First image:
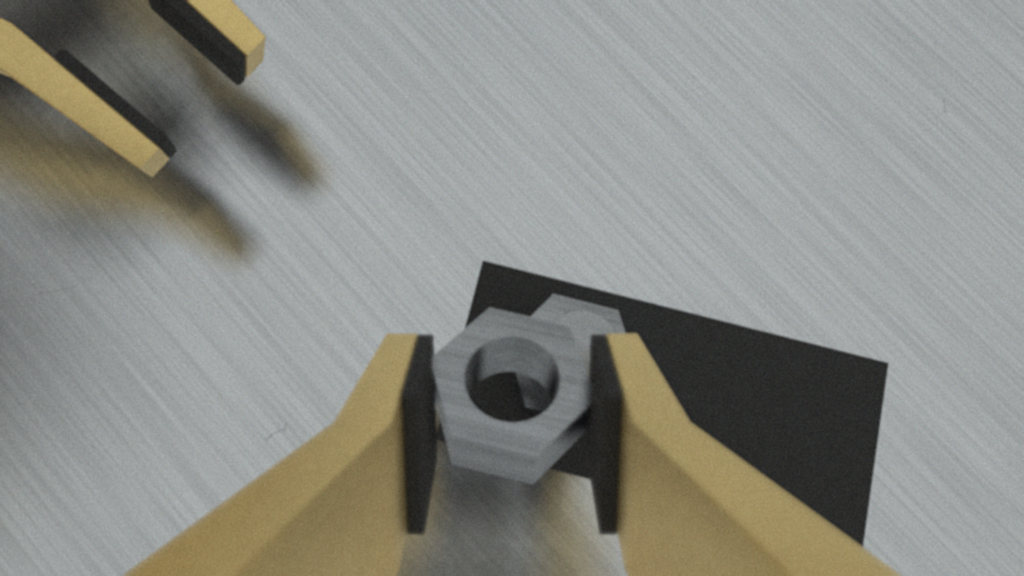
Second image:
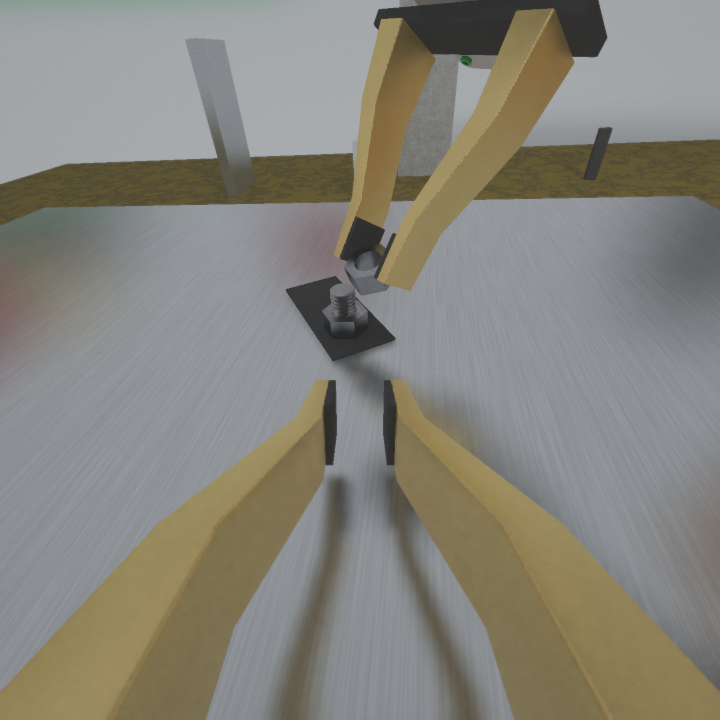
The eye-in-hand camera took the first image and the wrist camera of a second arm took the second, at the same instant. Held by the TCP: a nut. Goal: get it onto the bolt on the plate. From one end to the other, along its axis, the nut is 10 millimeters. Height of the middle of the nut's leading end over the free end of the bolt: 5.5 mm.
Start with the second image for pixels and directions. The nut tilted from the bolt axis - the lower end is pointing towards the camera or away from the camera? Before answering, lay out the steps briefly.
Lower end at (374, 278)
10 mm back along its center line: (368, 261)
If it were straight, that would be at (373, 257)
The difference has a component of 2.1 px towards the camera
At about 1.01 px/mm, that's 2.1 / 1.01 = 2.1 mm
Its top leans asin(2.1 / 10) = 12° that way, so its lower end points away from the camera
Answer: away
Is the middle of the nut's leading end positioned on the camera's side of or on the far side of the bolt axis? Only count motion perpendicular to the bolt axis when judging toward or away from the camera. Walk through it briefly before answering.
The second image: lower end at (374, 278), bolt at (342, 289)
The first image: lower end at (509, 411), bolt at (582, 345)
Let g be the gap along the axis, d the offset away from the second image's camera, and s the offset to the right in the second image
s ≈ 14.9 mm
In the second image it looks 3.2 mm out along the axis: 0.88 g + 0.48 d - 0.02 s = 3.2
In the first image it looks -2.2 mm across the axis (right is positive): 1.0 d + 0.03 s = -2.2
Solving: g = 5.4 mm, d = -2.6 mm
Answer: camera's side
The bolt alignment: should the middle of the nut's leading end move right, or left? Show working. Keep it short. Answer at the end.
Lower end at (374, 278), bolt at (342, 289)
Gap along the axis ≈ 5.5 mm
Pushed straight on, it lands at (374, 289)
Its miss has a component of 32.5 px right
Scale that way ≈ 2.18 px/mm
Offset = 32.5 / 2.18 = 14.9 mm
Answer: left
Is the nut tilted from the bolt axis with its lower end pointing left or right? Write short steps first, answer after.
Lower end at (374, 278)
10 mm back along its center line: (368, 261)
If it were straight, that would be at (373, 257)
The difference has a component of 6.0 px left
At about 2.35 px/mm, that's 6.0 / 2.35 = 2.6 mm
Its top leans asin(2.6 / 10) = 15° that way, so its lower end points right
Answer: right
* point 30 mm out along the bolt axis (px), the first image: (616, 302)
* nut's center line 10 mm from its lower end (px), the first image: (512, 378)
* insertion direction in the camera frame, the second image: [0.06, 0.77, 0.64]
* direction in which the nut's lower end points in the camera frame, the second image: [0.30, 0.57, 0.76]
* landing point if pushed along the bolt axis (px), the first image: (507, 414)
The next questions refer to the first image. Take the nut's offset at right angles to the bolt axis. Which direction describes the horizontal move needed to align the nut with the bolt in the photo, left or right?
Right
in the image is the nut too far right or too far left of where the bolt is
too far left
